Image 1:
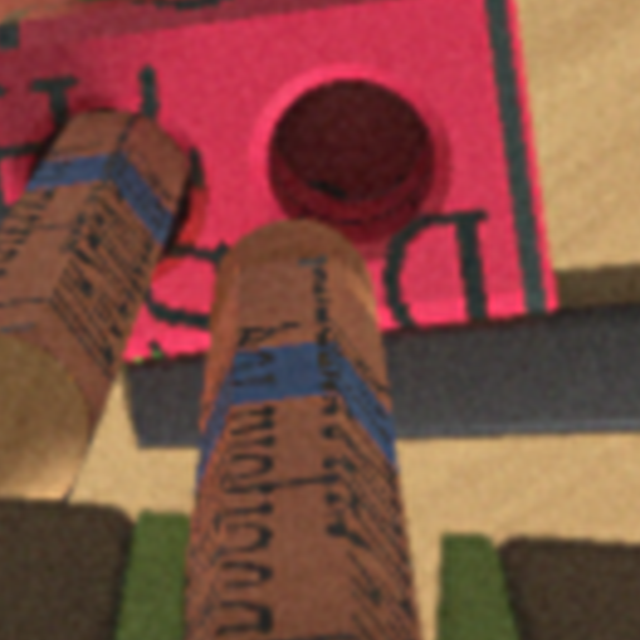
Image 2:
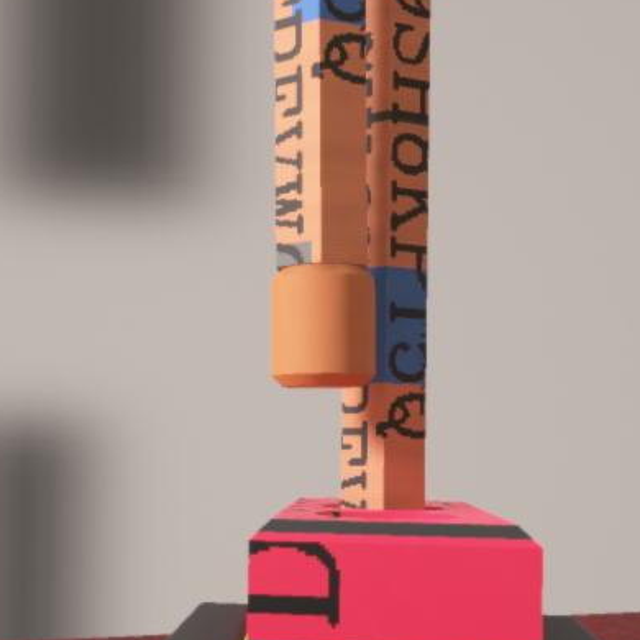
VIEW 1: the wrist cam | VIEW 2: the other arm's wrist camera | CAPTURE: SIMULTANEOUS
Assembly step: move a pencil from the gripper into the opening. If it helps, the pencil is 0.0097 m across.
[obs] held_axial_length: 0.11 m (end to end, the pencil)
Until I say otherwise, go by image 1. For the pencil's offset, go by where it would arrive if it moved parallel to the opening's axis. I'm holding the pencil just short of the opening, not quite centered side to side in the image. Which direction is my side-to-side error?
Leftward.

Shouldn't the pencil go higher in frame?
Yes
